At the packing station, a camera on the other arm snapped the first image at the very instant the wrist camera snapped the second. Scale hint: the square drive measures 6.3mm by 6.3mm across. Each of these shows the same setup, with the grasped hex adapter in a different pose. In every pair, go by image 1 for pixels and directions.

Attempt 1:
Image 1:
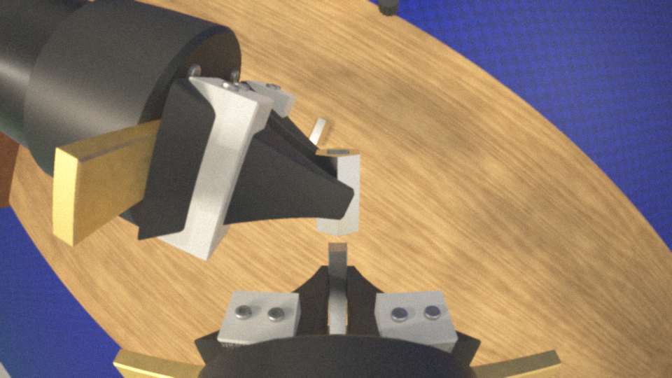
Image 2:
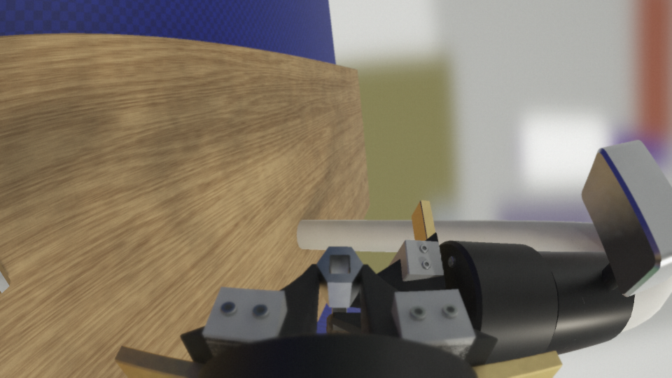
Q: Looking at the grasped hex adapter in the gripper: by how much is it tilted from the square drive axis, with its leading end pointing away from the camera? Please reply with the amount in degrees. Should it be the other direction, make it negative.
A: 0

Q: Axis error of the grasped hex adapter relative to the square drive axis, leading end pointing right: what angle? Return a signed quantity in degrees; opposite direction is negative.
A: 0

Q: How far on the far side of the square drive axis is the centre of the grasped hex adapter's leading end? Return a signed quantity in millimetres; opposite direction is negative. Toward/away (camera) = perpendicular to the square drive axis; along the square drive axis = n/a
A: 0.0

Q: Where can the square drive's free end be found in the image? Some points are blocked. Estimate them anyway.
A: (337, 246)

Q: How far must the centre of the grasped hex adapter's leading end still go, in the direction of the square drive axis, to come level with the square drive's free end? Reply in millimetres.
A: 7.3 mm

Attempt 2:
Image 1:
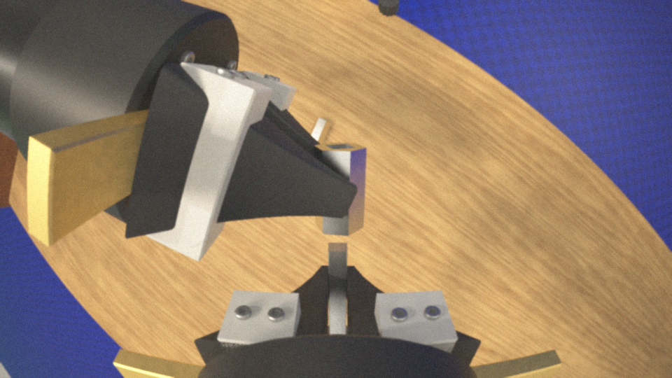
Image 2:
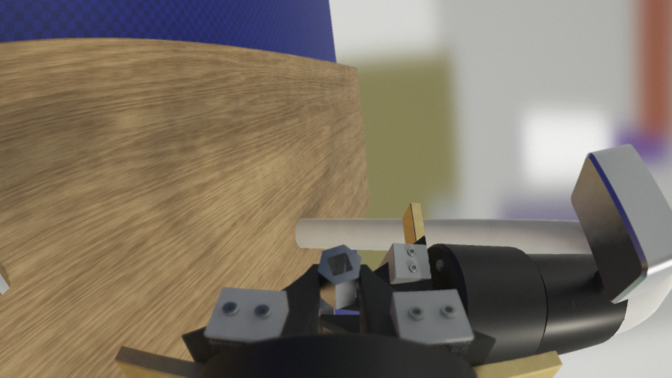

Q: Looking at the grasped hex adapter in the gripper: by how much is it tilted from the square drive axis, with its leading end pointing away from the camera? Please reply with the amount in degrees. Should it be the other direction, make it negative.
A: 0

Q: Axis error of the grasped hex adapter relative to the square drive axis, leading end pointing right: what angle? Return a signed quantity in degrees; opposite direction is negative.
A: -1

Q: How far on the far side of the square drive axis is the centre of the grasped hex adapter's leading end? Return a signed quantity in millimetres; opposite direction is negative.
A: -5.4

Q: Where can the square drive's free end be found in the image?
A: (337, 246)

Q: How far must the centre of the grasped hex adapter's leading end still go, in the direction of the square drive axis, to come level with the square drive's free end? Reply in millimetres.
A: 9.9 mm

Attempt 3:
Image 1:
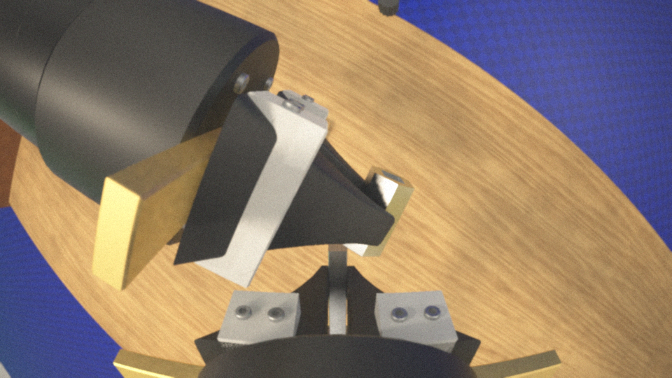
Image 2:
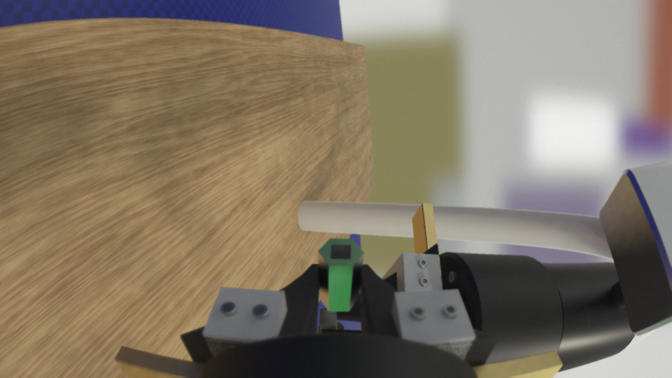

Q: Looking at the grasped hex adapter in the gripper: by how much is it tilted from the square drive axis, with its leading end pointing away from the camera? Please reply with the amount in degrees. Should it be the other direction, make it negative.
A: 0

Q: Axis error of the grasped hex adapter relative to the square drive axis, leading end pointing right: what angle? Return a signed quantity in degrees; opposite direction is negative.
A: -22

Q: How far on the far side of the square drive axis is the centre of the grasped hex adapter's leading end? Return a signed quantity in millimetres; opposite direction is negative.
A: -3.5

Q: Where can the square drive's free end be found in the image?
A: (337, 246)

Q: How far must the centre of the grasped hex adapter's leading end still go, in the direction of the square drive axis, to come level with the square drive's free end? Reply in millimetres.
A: 2.6 mm
